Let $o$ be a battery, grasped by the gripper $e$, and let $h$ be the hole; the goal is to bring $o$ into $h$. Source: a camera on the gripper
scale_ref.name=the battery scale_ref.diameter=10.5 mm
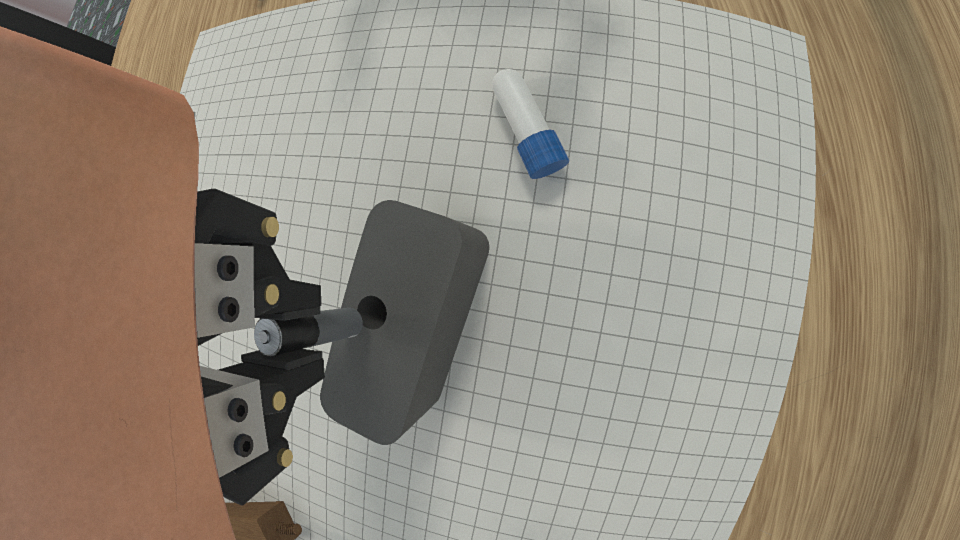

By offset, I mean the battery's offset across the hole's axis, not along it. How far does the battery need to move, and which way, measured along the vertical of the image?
1.6 mm toward the top
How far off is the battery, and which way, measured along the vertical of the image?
1.6 mm toward the bottom
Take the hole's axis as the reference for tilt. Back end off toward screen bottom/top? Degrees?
Toward screen top, 1.9°
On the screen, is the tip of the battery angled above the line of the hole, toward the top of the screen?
No
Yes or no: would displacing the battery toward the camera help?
Yes
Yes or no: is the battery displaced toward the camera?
No
